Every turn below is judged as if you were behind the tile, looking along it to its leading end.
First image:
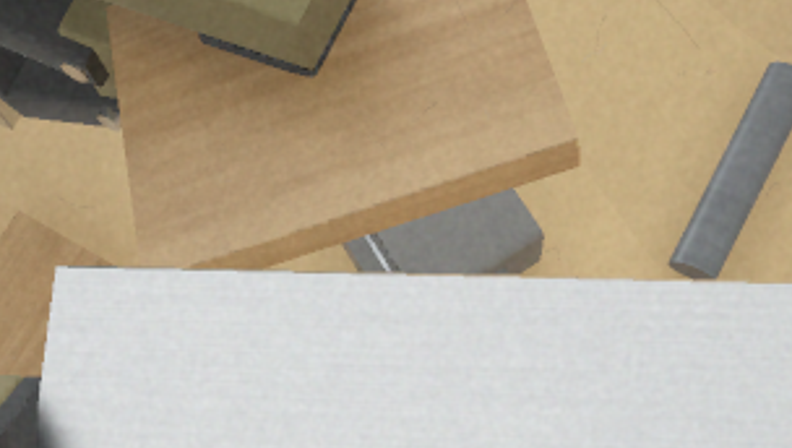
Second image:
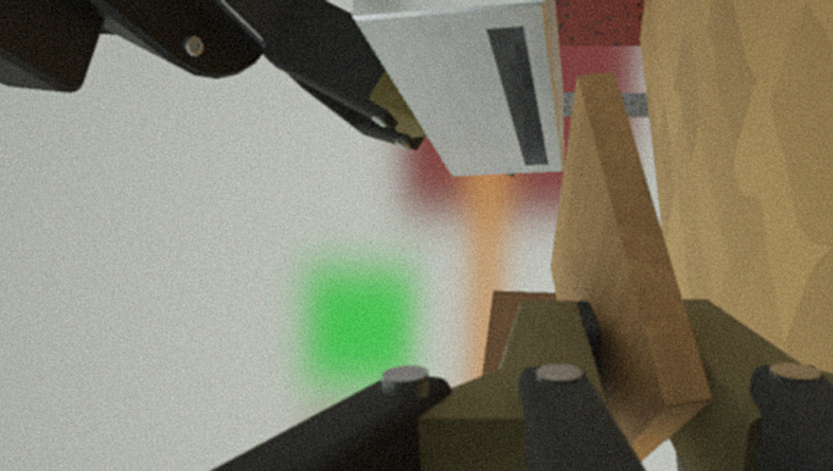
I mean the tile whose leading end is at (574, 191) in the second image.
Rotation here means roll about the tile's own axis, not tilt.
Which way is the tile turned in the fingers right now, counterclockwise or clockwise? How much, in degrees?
3° clockwise
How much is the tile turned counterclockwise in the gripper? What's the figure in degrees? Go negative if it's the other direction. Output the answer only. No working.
-3
